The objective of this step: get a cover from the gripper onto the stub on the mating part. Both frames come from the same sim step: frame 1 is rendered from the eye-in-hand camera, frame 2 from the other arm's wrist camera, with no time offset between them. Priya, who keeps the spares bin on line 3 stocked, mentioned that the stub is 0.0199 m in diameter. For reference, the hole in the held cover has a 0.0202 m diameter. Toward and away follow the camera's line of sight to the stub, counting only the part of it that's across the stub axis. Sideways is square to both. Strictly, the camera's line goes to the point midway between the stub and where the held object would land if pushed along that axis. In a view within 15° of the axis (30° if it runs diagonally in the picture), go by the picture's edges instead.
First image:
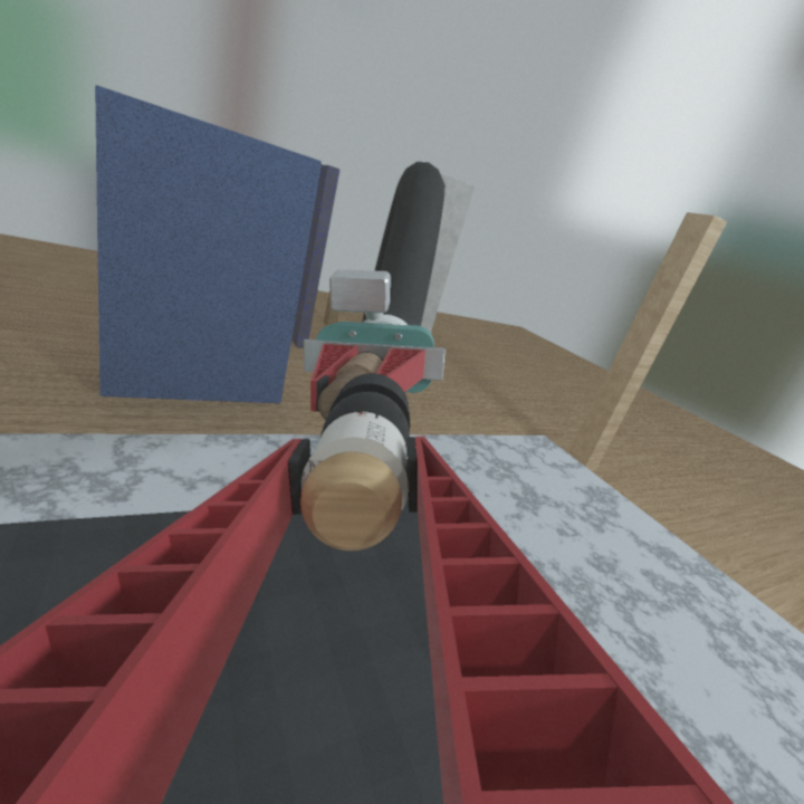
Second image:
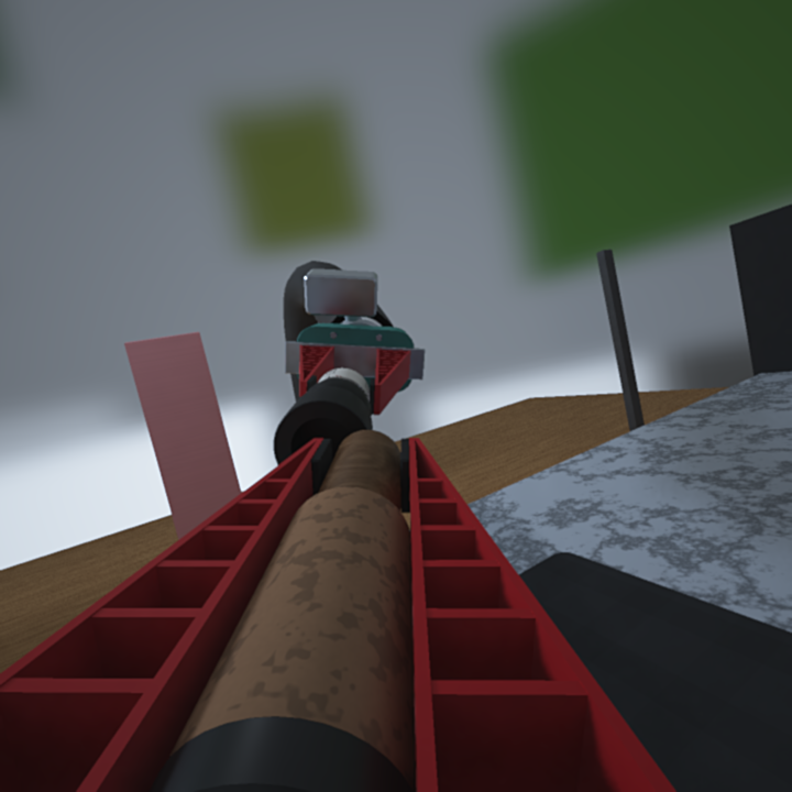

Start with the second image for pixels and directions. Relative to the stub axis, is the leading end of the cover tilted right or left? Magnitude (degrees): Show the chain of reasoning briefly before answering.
Leading end at [322, 448]
50 mm back along its center line: [337, 408]
If it were straight, that would be at [344, 408]
The difference has a component of 6.6 px left
At about 2.31 px/mm, that's 6.6 / 2.31 = 2.9 mm
Its tail end leans asin(2.9 / 50) = 3° that way, so its leading end points right
=> Right, 3°

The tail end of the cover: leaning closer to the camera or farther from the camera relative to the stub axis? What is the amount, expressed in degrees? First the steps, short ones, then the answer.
Leading end at [322, 448]
50 mm back along its center line: [337, 408]
If it were straight, that would be at [344, 408]
The difference has a component of 2.6 px farther from the camera
At about 2.2 px/mm, that's 2.6 / 2.2 = 1.2 mm
Its tail end leans asin(1.2 / 50) = 1° that way, so its leading end points closer to the camera
=> Farther, 1°
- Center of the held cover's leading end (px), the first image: [372, 408]
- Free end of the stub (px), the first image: [339, 406]
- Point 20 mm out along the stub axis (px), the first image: [329, 419]
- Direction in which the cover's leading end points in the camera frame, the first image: [-0.02, -0.25, 0.97]
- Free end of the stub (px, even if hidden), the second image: [369, 458]
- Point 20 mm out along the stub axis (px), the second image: [374, 437]
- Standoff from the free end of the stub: 5.6 mm
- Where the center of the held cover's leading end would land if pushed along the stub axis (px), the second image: [319, 454]
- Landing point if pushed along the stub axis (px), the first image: [374, 405]

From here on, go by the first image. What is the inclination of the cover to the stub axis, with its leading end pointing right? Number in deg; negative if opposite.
-4

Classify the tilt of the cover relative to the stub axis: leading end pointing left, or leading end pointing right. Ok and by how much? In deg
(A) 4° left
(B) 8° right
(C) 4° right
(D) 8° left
A
